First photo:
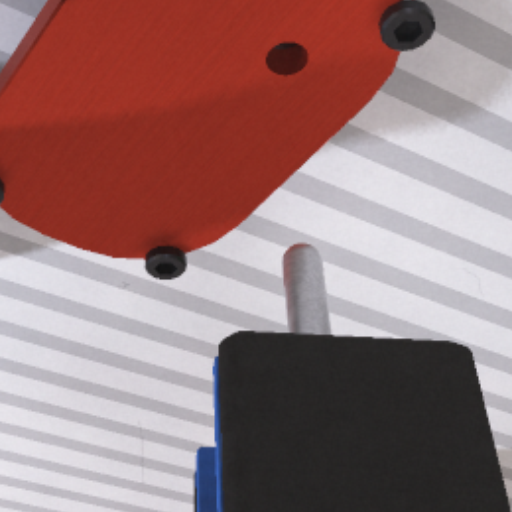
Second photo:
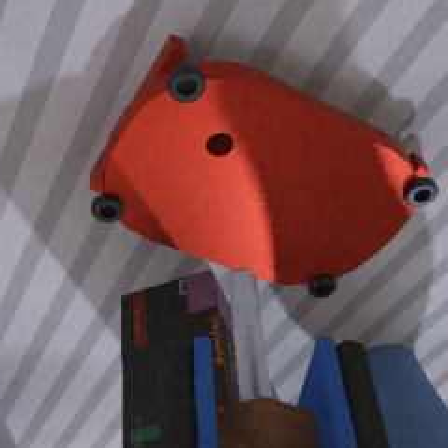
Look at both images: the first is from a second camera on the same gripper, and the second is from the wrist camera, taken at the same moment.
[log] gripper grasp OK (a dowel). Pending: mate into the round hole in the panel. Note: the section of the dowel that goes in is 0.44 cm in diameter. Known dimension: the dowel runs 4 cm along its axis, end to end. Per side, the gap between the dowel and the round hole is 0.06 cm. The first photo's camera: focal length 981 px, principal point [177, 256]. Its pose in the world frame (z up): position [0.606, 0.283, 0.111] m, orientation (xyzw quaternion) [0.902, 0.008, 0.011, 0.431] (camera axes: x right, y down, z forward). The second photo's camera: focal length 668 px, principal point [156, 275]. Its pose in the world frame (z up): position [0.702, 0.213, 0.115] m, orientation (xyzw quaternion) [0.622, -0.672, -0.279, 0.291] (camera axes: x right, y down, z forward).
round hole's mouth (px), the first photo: [287, 59]
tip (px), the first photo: [300, 248]
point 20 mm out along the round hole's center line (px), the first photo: [301, 170]
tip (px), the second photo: [241, 270]
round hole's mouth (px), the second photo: [220, 144]
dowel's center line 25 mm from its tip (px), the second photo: [256, 407]
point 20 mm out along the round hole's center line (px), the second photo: [232, 215]
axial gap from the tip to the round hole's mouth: 32 mm
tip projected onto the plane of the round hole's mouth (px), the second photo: [219, 149]
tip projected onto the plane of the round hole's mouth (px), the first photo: [277, 58]
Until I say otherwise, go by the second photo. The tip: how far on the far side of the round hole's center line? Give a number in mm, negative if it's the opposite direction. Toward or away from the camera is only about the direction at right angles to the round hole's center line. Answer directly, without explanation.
1
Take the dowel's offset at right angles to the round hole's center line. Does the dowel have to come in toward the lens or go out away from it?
in
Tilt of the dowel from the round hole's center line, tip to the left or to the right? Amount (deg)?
right, 3 deg
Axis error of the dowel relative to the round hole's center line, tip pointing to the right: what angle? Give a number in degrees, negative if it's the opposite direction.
3
